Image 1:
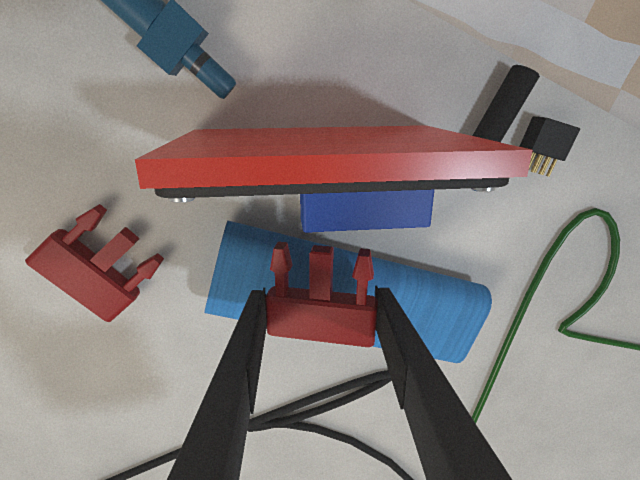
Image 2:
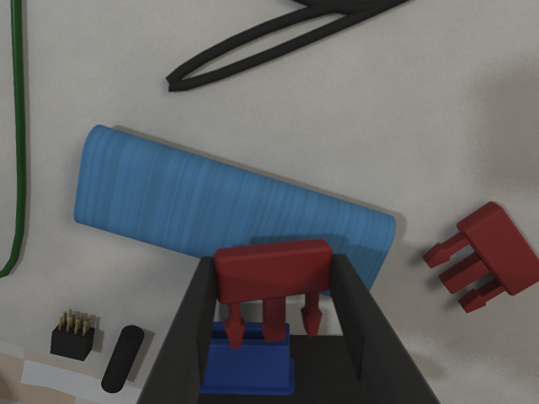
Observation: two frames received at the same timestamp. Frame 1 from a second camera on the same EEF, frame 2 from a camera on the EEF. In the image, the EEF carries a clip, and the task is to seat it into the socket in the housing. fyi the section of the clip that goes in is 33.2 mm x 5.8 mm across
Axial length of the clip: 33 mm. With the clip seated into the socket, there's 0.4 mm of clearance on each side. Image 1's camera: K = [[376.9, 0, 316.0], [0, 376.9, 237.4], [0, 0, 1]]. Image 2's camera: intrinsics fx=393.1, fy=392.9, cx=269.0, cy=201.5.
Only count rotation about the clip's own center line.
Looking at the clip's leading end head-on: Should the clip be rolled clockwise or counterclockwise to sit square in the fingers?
Counterclockwise
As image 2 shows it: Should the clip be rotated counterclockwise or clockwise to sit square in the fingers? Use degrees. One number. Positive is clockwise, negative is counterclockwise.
12.0
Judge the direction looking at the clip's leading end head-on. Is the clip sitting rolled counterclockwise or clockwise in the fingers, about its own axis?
Clockwise
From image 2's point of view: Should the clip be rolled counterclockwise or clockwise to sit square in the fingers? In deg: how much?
12.0° clockwise
